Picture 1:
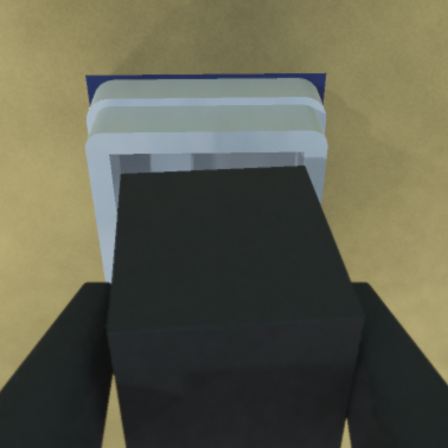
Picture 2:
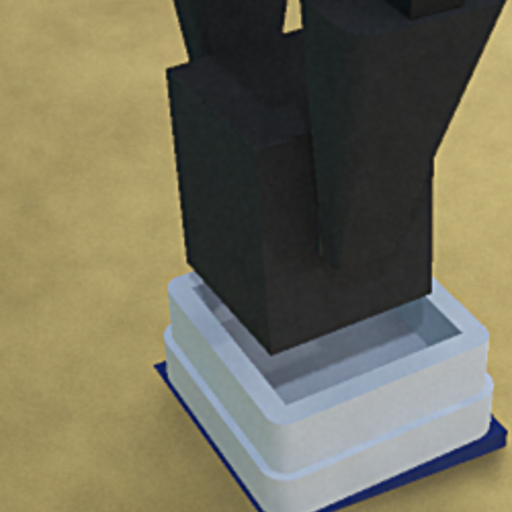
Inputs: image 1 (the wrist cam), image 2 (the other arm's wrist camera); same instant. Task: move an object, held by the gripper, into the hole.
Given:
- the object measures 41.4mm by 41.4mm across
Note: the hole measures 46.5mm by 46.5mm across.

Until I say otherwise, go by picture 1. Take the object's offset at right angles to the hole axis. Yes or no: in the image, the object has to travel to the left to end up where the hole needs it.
Yes

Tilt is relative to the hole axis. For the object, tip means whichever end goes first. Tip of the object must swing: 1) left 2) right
2

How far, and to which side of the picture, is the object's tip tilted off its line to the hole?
4° to the left

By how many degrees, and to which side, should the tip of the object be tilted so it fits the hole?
4° to the right

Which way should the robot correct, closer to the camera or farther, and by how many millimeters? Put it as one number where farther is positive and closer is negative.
+4 mm

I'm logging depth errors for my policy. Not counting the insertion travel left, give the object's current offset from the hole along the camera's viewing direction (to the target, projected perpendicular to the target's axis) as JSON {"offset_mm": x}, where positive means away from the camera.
{"offset_mm": -4}
